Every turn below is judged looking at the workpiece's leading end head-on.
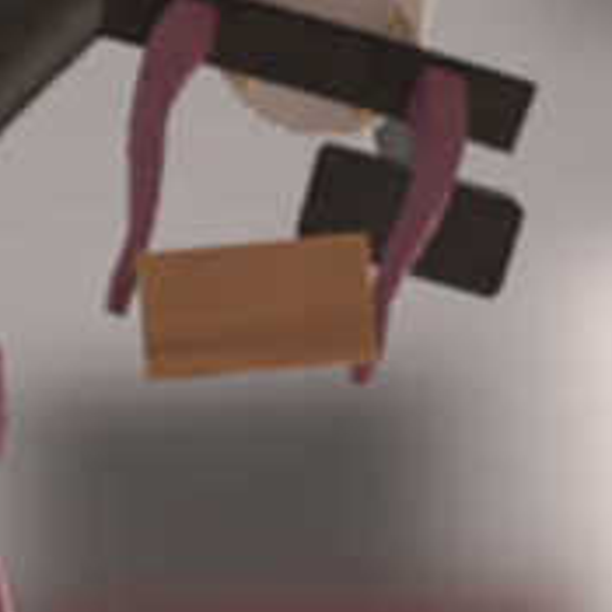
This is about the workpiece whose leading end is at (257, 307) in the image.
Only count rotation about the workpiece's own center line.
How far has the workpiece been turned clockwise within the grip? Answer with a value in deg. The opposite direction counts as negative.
-21
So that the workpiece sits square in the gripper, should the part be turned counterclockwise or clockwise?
clockwise
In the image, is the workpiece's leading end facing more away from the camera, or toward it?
toward
